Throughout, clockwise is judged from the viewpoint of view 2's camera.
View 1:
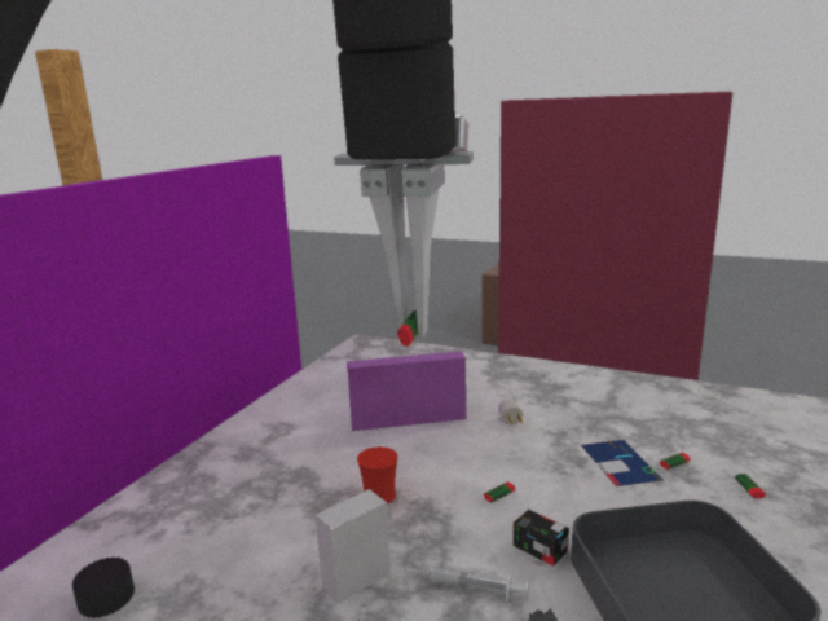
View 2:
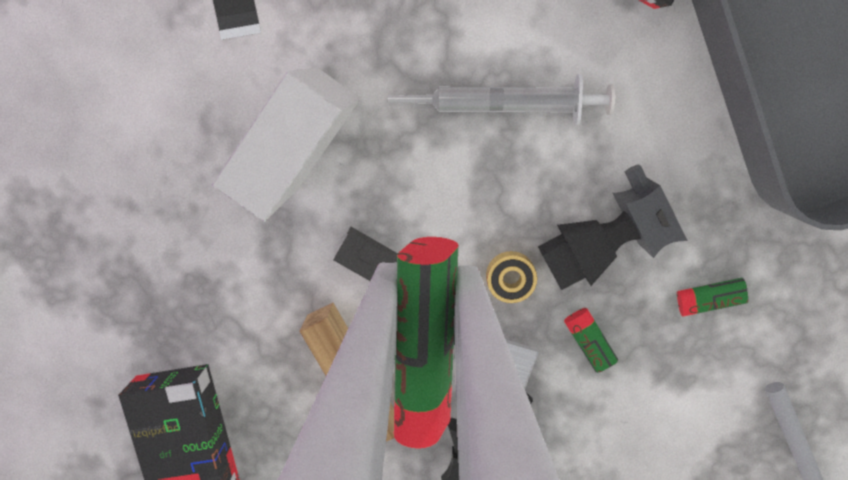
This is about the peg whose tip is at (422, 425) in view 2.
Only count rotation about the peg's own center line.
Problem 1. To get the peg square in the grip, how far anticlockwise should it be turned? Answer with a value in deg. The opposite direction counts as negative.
18
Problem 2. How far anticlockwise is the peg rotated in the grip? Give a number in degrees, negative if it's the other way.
-18
